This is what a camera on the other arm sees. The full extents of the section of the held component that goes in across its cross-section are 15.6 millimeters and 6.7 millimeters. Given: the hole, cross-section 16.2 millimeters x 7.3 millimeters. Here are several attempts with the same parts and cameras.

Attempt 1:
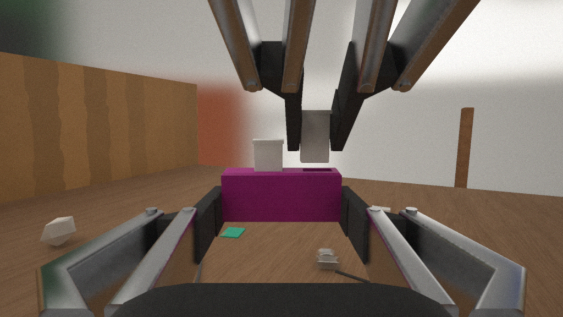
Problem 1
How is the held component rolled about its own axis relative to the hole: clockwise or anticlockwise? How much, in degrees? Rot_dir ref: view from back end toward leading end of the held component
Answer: 0°
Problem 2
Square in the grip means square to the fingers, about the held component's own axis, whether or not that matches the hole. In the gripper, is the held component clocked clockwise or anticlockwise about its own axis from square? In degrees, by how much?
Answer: 0°
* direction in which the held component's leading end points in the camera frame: [0.00, 0.98, 0.19]
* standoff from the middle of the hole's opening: 4.8 mm

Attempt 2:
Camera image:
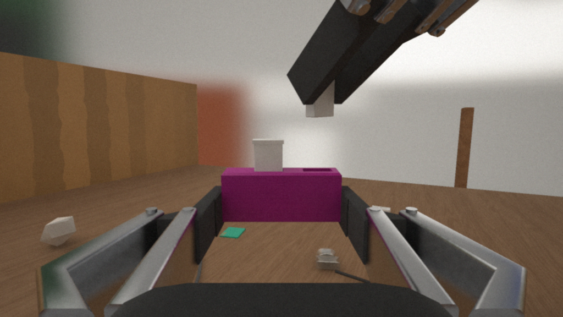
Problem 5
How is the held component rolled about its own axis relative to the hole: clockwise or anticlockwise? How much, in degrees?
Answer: 42° anticlockwise
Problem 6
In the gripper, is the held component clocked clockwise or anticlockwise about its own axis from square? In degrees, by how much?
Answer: 2° anticlockwise
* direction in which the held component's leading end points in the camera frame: [0.00, 0.98, 0.19]
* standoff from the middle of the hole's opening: 29.8 mm

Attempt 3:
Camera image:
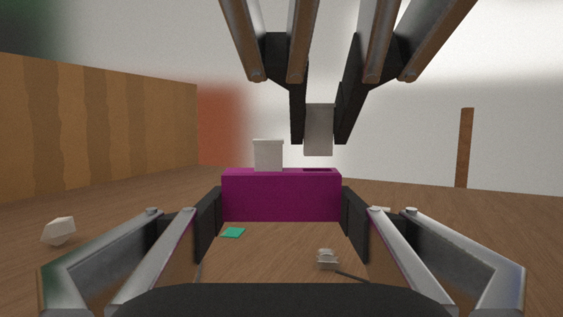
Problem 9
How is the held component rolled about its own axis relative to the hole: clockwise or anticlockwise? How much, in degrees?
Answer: 0°
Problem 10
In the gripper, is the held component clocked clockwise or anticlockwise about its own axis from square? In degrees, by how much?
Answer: 0°
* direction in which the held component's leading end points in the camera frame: [0.00, 0.98, 0.19]
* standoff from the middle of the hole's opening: 8.3 mm

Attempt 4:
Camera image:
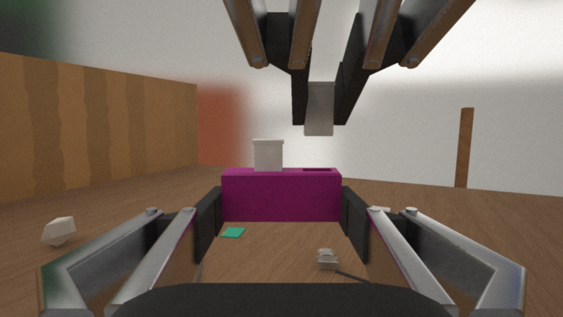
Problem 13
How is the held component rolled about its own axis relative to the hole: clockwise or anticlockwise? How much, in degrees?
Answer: 0°
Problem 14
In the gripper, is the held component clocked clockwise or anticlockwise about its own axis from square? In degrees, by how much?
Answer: 0°
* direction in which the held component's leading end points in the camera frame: [0.00, 0.98, 0.19]
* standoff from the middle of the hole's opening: 19.4 mm

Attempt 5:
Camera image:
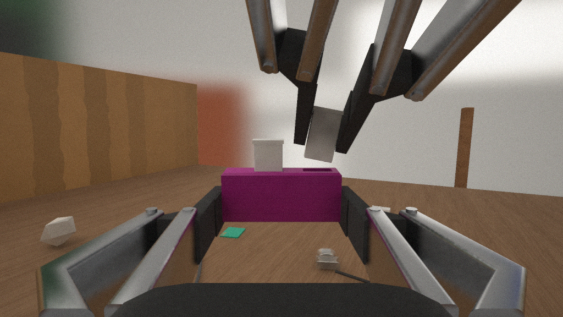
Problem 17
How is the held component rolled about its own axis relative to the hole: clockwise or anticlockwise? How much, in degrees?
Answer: 3° clockwise
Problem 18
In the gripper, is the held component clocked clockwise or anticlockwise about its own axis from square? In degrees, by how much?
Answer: 2° anticlockwise
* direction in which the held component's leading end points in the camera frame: [-0.19, 0.97, 0.17]
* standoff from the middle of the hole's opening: 6.0 mm

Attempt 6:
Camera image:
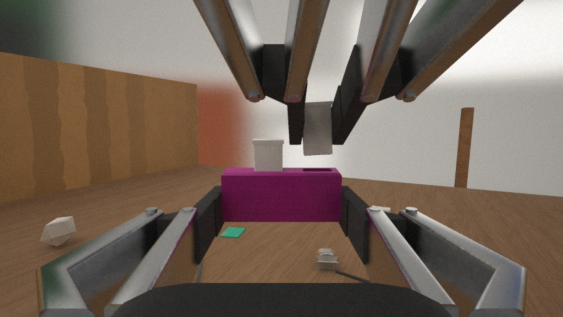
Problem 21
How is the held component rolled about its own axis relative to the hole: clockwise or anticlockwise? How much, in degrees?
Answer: 0°
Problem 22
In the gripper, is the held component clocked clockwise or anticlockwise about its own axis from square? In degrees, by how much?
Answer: 0°
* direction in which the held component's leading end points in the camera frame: [0.06, 0.98, 0.19]
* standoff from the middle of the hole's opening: 9.0 mm

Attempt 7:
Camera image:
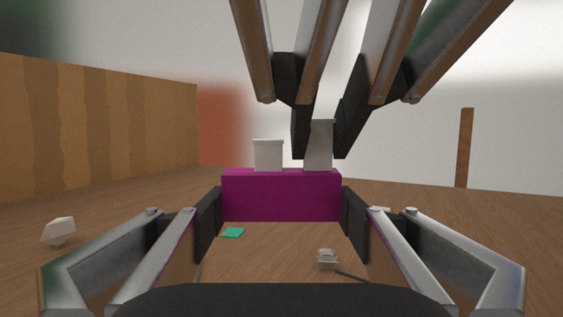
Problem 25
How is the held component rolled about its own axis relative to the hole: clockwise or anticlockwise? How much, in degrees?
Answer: 0°
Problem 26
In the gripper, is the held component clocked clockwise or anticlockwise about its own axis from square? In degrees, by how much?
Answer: 4° clockwise
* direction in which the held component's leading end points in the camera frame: [0.00, 0.98, 0.19]
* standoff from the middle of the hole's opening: 0.2 mm

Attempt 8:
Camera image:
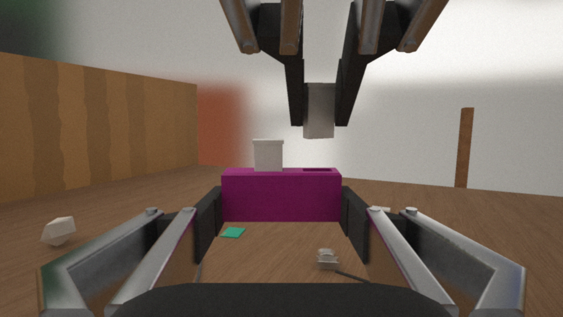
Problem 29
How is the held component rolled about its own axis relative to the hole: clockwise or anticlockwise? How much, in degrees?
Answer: 21° anticlockwise
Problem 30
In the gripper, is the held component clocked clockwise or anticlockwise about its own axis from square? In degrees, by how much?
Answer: 24° anticlockwise
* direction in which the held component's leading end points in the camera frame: [0.00, 0.98, 0.19]
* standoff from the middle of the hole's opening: 18.5 mm
